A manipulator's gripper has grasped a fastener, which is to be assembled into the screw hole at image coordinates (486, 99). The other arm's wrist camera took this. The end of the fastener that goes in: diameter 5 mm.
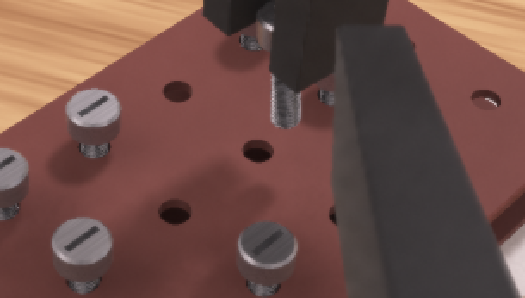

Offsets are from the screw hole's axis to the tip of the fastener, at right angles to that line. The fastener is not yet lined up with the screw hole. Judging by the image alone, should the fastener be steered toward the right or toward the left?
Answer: Toward the right

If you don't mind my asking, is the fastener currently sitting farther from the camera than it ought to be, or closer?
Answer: closer

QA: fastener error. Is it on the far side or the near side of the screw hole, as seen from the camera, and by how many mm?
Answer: Near side, 28 mm

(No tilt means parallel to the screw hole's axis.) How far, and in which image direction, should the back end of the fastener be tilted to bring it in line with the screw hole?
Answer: 5.0° to the right
